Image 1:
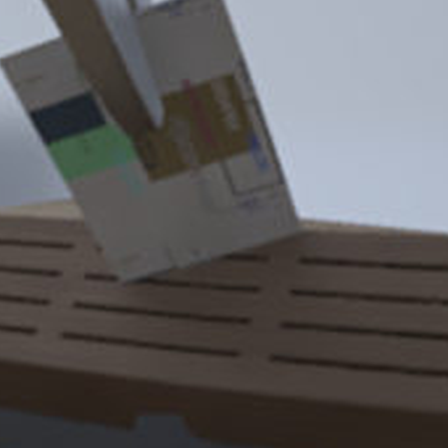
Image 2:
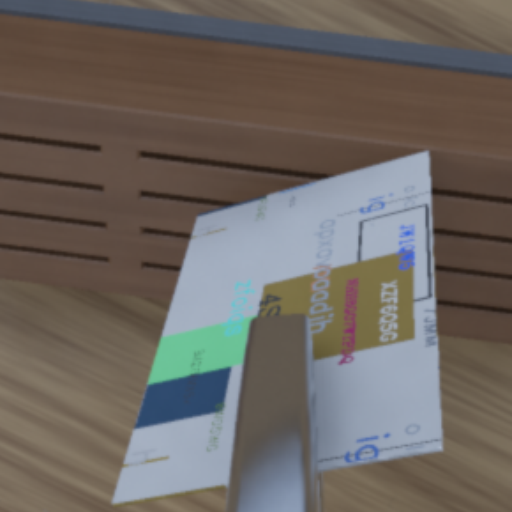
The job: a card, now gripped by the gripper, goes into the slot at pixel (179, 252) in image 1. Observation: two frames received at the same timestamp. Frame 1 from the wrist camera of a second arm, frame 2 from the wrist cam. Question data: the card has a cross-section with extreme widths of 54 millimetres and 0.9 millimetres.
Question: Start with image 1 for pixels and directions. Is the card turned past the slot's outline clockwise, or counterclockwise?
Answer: counterclockwise

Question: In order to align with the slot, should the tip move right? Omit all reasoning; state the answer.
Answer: No

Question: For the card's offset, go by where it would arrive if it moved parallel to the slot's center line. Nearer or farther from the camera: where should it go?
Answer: farther

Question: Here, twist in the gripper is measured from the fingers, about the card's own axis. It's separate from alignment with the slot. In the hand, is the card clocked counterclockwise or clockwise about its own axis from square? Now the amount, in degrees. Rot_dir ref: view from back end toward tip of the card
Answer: Counterclockwise, 14.8 deg

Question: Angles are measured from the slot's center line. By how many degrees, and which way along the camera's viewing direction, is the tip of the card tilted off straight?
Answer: 2.2° toward the camera

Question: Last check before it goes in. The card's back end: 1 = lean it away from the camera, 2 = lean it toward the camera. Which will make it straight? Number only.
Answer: 2
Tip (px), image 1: (211, 258)
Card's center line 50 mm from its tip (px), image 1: (155, 132)
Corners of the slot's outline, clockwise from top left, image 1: (100, 245), (265, 255), (264, 259), (99, 249)
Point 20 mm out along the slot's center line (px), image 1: (157, 209)
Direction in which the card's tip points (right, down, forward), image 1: [0.38, 0.66, 0.65]
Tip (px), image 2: (309, 185)
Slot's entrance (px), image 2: (261, 171)
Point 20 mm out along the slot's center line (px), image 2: (251, 224)
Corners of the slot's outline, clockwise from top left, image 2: (143, 152), (381, 183), (380, 189), (143, 158)
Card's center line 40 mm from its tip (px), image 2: (293, 295)
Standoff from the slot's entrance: 1 mm
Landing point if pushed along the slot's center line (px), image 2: (309, 183)
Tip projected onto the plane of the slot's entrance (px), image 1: (212, 259)

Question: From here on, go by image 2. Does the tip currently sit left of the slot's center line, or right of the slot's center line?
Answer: Right

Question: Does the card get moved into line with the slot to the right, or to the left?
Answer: left
